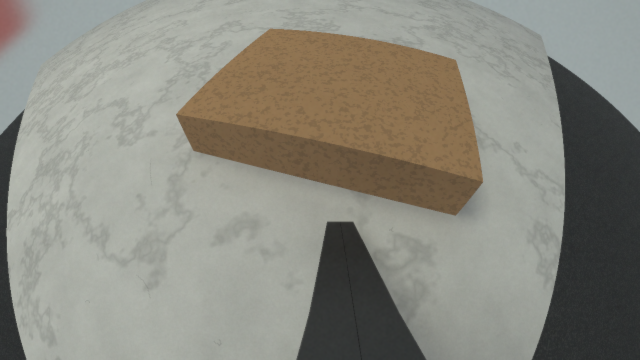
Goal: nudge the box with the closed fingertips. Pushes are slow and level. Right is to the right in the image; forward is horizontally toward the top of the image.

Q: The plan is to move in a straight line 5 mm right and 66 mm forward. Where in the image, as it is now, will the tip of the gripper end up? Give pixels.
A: [342, 135]

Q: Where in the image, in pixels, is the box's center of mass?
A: [341, 91]

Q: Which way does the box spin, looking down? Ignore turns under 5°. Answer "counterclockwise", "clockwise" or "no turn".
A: no turn

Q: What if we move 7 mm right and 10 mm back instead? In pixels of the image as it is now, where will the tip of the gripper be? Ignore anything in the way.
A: [355, 246]
